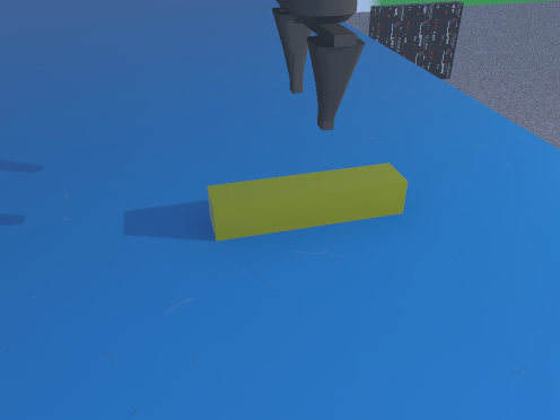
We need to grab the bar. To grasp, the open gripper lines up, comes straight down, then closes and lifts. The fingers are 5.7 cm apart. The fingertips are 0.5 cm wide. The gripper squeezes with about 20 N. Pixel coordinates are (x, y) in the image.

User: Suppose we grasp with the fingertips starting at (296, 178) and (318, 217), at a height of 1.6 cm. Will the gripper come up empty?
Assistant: No.
